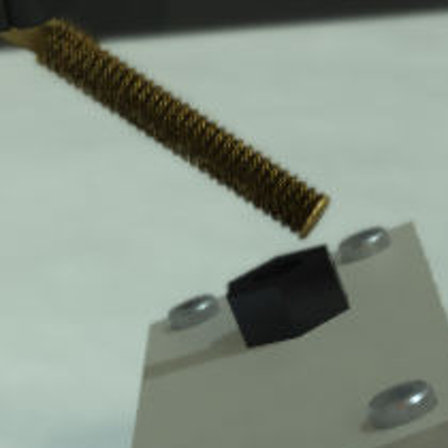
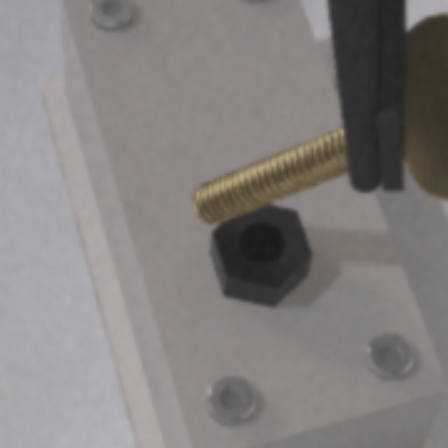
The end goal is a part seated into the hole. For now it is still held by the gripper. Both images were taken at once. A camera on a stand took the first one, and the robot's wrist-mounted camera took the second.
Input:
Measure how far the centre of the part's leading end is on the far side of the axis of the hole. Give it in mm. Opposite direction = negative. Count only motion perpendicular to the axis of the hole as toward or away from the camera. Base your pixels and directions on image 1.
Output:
-5
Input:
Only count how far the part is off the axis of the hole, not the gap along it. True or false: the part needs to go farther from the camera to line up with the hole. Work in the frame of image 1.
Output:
True
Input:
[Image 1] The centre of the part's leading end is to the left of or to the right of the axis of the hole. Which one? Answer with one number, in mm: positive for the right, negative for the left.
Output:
5
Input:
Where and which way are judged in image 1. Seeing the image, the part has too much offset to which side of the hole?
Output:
The right
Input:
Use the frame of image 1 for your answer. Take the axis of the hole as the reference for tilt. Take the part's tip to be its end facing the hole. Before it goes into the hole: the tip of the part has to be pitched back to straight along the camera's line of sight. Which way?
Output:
Away from the lens
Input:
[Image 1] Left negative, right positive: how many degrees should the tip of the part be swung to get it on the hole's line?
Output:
-34°
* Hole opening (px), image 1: (277, 270)
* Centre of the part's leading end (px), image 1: (316, 219)
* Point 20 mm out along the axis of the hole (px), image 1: (197, 76)
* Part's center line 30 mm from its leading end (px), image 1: (54, 45)
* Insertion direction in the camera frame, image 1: [0.39, 0.87, 0.30]
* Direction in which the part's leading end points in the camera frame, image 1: [0.82, 0.57, -0.12]
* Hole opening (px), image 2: (262, 243)
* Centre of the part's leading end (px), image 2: (207, 204)
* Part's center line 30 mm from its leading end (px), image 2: (401, 127)
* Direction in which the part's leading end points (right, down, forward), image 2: [-0.74, 0.32, 0.59]
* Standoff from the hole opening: 4 mm
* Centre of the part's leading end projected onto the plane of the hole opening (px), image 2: (205, 221)
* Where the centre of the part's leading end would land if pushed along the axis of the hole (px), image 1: (333, 260)
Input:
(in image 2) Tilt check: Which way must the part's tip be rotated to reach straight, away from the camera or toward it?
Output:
The tip must be rotated 2° toward the camera.
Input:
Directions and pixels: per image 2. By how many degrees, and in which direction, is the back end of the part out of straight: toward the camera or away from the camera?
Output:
2°, toward the camera
